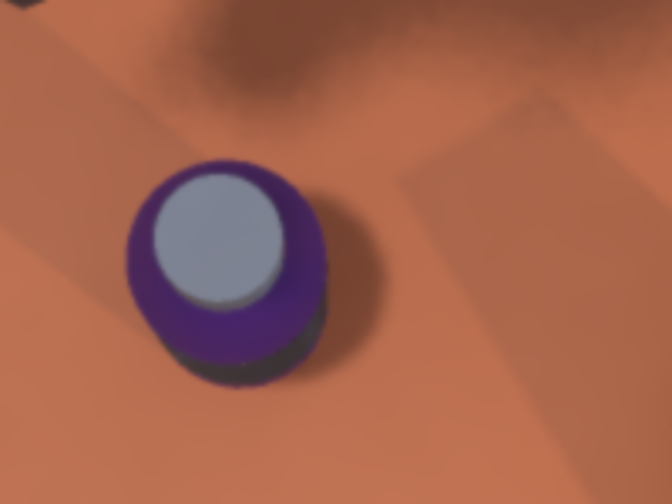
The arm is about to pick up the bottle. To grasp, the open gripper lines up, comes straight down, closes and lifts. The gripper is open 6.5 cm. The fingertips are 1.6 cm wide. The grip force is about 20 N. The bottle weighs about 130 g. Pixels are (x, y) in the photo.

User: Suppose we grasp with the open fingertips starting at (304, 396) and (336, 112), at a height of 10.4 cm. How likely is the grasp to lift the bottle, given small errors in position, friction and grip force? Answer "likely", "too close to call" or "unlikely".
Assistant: unlikely
